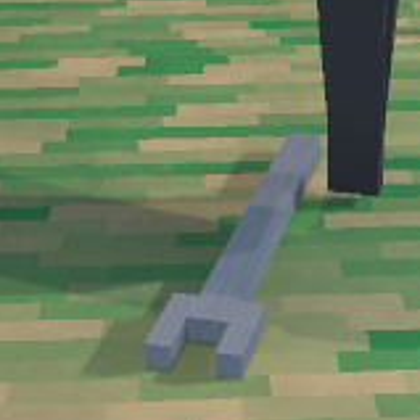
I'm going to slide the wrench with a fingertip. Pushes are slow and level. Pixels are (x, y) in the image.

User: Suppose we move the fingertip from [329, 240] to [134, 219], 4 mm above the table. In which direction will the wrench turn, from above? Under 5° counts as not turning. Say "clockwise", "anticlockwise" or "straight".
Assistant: anticlockwise
